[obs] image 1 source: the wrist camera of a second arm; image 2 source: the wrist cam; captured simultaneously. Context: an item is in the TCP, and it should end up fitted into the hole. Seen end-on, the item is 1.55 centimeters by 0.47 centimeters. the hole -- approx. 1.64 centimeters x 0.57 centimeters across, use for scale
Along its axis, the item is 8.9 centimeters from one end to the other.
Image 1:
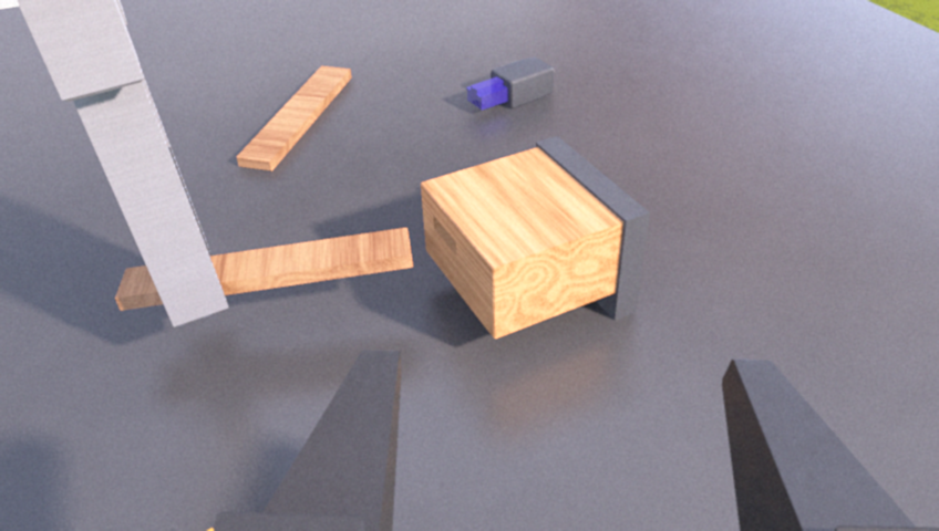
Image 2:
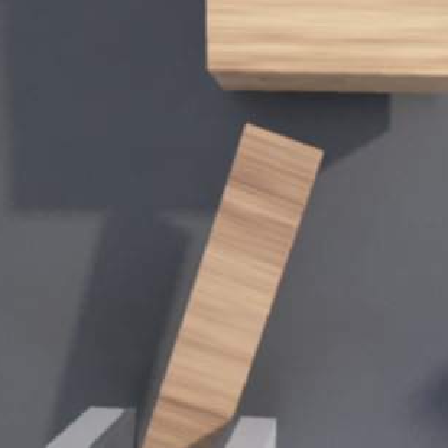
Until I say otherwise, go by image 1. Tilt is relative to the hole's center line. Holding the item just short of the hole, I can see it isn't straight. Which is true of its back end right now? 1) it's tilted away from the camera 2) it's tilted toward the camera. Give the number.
1
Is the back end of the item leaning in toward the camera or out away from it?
away
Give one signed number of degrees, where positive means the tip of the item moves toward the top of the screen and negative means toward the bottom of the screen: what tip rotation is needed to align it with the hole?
10
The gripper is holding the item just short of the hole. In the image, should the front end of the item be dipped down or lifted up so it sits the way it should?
up
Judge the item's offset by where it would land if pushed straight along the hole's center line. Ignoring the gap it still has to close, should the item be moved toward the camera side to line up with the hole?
Yes
